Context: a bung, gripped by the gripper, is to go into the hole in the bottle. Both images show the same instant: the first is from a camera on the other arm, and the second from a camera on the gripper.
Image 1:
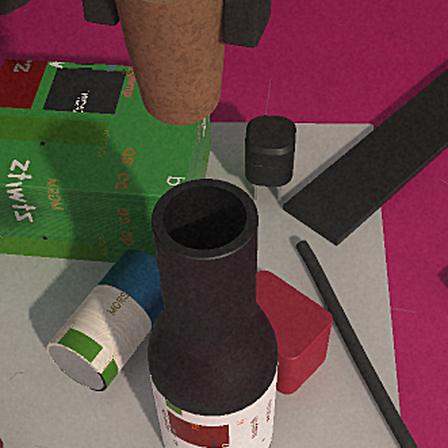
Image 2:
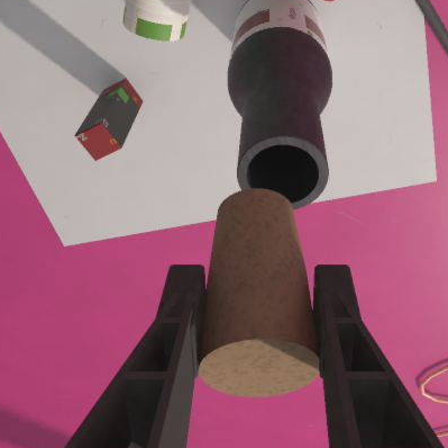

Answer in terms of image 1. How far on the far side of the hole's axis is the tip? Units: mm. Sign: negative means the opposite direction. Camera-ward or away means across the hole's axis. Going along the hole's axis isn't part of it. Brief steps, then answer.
Image 1: tip at (181, 92), hole at (204, 216)
Image 2: tip at (255, 215), hole at (282, 175)
Let g be the gap along the axis, d the offset away from image 1's camera, and s the offset to the right in image 1
s ≈ -4.0 mm
In image 1 it looks 32.4 mm out along the axis: 0.66 g + 0.75 d + 0.01 s = 32.4
In image 2 it looks 10.4 mm out along the axis: 0.57 g - 0.78 d - 0.24 s = 10.4
Solving: g = 34.4 mm, d = 13.0 mm
Answer: 13.0
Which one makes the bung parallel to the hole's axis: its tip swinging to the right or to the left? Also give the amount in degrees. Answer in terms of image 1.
Left, 1°
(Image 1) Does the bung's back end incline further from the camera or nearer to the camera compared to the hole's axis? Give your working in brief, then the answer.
If it were straight, the bung would be seen about 50° from end-on
It's seen about 40° from end-on
Its back end leans 50 - 40 = 10° nearer to the camera, so its tip points further from the camera
Answer: Nearer
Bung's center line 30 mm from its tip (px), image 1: (171, 3)
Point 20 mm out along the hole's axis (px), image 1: (201, 167)
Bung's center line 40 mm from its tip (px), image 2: (259, 359)
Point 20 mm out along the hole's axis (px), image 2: (283, 213)
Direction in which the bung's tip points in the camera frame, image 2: [-0.04, -0.65, 0.76]
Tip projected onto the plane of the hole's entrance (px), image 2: (258, 147)
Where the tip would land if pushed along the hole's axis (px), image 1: (188, 184)
